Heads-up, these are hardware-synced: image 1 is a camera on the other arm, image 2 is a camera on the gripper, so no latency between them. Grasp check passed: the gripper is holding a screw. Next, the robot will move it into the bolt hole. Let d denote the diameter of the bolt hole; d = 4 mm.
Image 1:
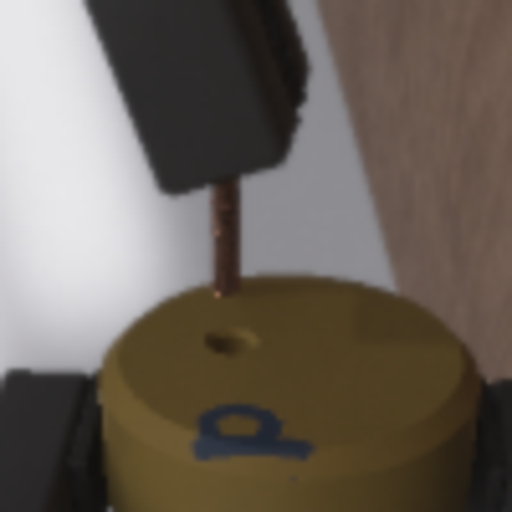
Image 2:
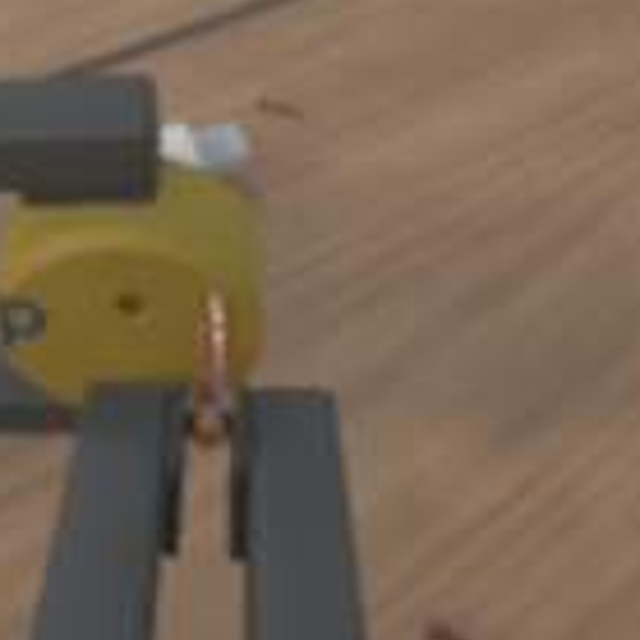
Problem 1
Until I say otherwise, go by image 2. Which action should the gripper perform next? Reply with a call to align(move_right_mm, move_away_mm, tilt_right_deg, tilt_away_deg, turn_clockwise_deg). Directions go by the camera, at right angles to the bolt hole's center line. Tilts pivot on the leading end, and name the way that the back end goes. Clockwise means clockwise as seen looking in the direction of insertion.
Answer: align(-10.0, 2.3, 0, 0, 0)
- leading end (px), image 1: [226, 290]
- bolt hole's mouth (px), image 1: [231, 341]
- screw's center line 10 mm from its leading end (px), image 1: [225, 199]
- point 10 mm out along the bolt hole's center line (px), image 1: [230, 245]
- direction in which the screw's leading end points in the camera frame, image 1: [0.00, 0.90, 0.43]
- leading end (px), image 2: [214, 303]
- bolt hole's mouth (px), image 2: [132, 309]
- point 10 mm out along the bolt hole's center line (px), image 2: [125, 371]
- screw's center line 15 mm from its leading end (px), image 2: [210, 399]
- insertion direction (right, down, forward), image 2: [0.04, -0.71, 0.70]
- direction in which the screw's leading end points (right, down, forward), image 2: [0.04, -0.71, 0.70]
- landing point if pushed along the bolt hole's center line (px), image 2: [214, 302]
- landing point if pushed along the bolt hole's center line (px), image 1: [226, 291]
